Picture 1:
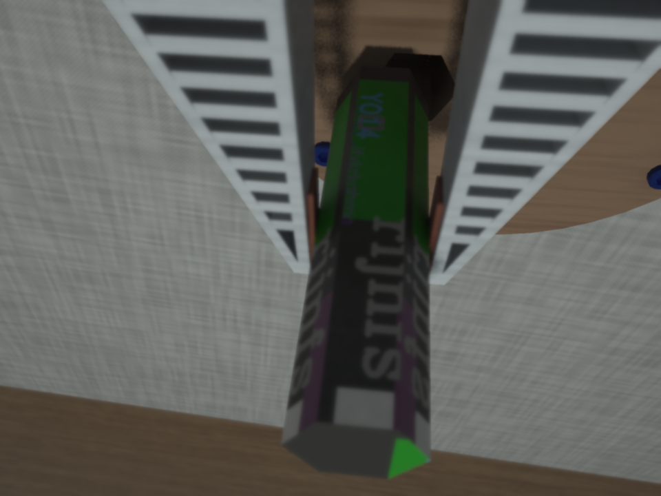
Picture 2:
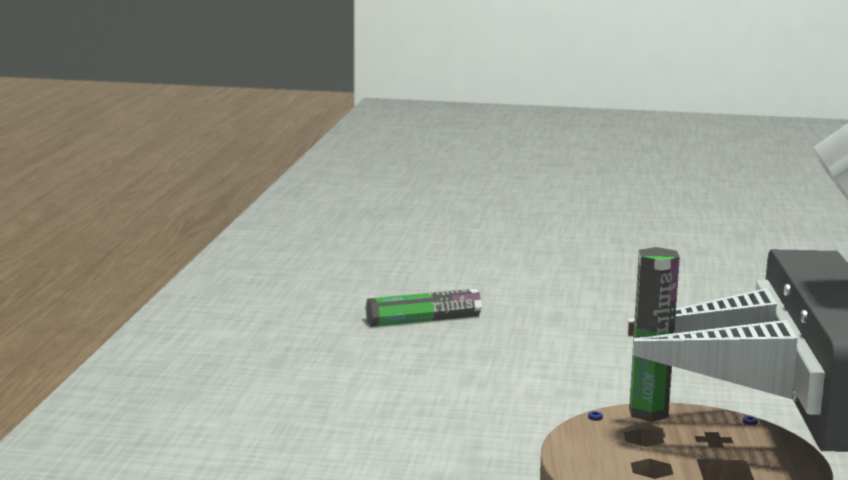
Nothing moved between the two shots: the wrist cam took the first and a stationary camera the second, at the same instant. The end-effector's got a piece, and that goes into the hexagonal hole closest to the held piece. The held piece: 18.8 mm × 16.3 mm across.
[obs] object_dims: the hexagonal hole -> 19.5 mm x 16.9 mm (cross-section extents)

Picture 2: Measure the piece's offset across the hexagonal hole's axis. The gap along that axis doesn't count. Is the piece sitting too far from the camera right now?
Yes
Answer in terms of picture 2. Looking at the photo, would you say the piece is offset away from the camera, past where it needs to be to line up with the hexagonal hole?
Yes
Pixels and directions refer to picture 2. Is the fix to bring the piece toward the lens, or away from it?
Toward the lens, 6.9 mm.
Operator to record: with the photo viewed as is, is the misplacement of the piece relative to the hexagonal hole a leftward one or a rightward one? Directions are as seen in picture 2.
Rightward
